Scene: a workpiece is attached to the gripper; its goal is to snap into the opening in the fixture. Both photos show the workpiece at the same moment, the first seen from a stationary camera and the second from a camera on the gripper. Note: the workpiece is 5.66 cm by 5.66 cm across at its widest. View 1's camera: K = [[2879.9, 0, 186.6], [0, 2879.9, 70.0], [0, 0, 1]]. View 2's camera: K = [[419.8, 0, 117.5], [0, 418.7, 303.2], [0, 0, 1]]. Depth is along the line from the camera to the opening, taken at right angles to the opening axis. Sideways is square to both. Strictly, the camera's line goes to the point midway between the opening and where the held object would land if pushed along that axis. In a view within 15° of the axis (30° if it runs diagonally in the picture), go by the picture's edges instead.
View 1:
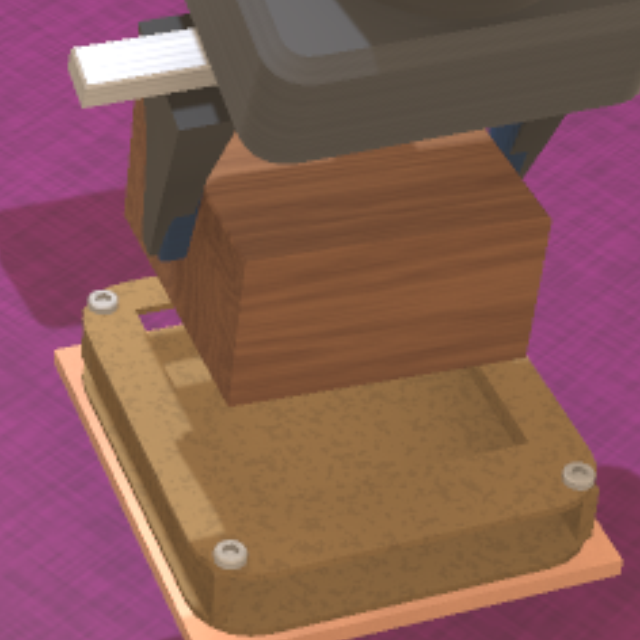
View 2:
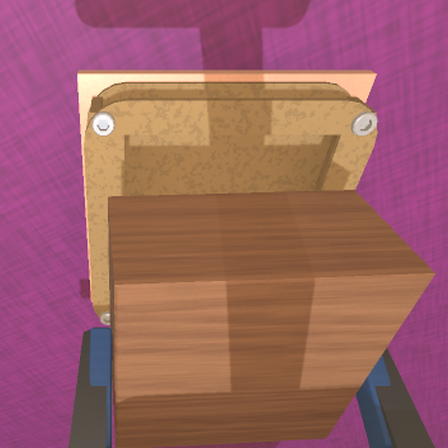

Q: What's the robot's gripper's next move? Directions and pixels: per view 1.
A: Tilt the workpiece's back end 3° left, pivoting on its leading end. Shift the workpiece 2.7 mm right and 4.6 mm away from the camera. Then push it straight in.
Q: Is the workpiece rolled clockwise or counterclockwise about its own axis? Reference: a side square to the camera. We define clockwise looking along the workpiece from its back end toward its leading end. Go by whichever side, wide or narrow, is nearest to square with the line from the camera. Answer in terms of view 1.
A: Counterclockwise
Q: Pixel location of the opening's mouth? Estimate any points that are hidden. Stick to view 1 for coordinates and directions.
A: (327, 374)
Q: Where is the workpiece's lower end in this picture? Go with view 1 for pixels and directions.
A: (319, 286)
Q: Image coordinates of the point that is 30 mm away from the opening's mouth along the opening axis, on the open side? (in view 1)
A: (337, 249)
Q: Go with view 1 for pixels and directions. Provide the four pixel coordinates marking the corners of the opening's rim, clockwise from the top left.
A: (135, 309), (407, 255), (529, 443), (237, 507)
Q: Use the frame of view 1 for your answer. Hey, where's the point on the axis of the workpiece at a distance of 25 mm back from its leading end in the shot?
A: (335, 175)
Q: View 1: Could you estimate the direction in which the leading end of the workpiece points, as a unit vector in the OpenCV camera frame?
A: [-0.08, 0.83, 0.55]
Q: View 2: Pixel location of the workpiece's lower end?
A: (212, 286)
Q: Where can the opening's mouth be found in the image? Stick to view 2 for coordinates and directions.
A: (215, 226)
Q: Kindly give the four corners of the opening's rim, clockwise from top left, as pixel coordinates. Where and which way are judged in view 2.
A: (124, 134), (341, 134), (282, 294), (122, 294)
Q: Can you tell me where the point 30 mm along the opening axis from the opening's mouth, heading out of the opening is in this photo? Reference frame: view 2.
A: (235, 290)
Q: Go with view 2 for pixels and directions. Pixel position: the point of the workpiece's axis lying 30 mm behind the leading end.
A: (242, 374)
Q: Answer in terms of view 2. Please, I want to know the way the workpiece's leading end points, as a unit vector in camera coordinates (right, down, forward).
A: [-0.05, -0.68, 0.73]
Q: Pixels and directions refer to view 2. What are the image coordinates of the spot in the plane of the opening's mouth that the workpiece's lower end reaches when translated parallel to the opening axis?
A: (200, 234)
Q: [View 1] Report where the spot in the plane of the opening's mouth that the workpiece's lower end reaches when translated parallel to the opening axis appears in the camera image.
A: (311, 389)
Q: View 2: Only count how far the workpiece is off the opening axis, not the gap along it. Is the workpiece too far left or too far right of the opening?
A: left
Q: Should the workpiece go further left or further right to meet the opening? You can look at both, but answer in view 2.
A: right
